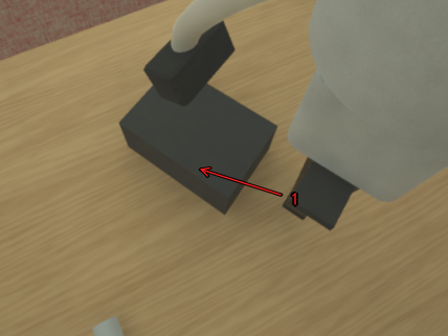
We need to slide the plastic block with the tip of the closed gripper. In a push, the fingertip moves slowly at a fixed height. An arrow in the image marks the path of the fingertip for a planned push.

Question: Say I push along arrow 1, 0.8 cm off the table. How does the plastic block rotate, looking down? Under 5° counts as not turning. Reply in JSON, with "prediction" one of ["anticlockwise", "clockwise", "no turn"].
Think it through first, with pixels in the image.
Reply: The push goes from (281, 194) to (201, 169).
In the image, it goes mostly left.
The center of mass is at (198, 137). Projected to the push's height, it's at (198, 144).
The push's line passes below the center of mass.
Pushing left, below the center of mass, turns it clockwise.
Answer: {"prediction": "clockwise"}
